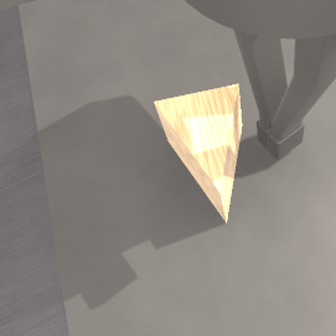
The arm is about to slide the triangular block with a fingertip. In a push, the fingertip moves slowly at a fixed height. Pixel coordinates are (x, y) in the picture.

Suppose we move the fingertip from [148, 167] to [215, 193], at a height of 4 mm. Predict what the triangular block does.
It slides, and turns counterclockwise by about 20° (seen from above).
